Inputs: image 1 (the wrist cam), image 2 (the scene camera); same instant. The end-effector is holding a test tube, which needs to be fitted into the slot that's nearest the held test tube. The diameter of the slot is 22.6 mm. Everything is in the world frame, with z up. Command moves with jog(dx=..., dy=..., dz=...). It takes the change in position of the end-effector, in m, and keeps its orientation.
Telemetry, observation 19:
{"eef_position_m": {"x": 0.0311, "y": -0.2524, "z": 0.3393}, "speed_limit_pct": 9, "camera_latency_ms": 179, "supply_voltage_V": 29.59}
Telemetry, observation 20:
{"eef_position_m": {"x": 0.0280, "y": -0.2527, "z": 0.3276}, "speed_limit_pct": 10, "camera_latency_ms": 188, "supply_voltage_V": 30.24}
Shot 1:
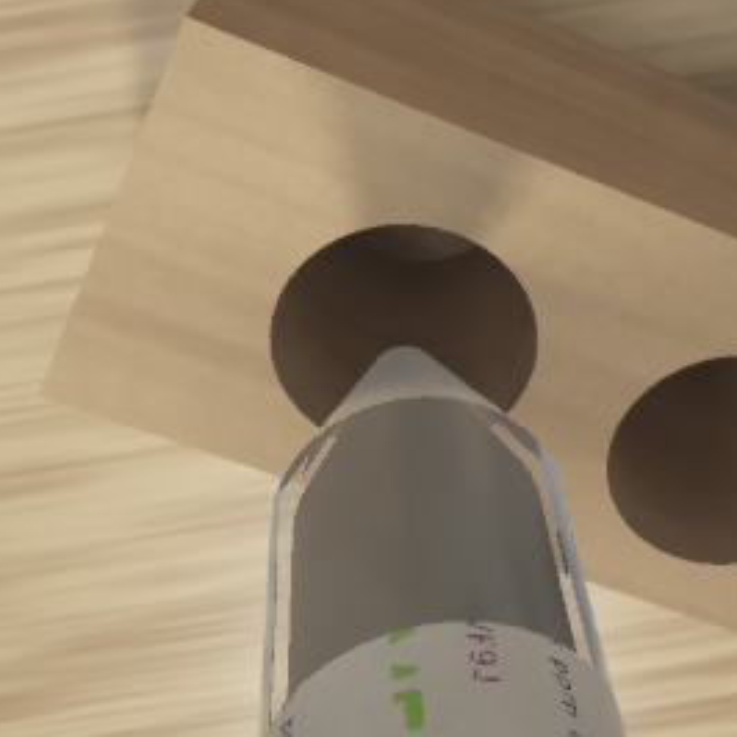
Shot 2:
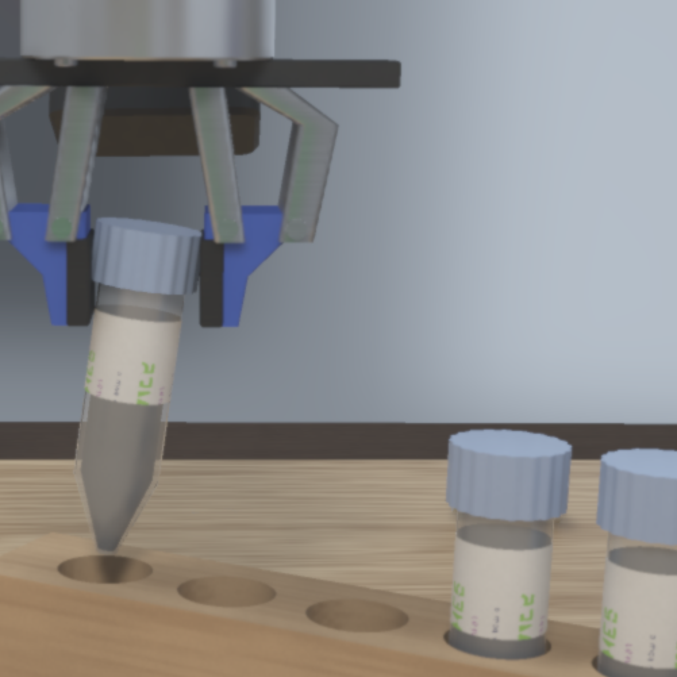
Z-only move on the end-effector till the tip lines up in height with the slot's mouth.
jog(dx=0.0000, dy=0.0000, dz=-0.0043)

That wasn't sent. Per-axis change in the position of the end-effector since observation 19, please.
{"x": -0.0031, "y": -0.0003, "z": -0.0117}
